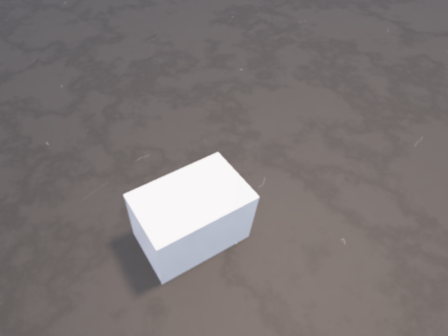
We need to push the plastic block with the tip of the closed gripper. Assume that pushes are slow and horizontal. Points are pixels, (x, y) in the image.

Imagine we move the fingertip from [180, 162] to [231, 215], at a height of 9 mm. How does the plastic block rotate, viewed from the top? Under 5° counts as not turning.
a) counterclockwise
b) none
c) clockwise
c
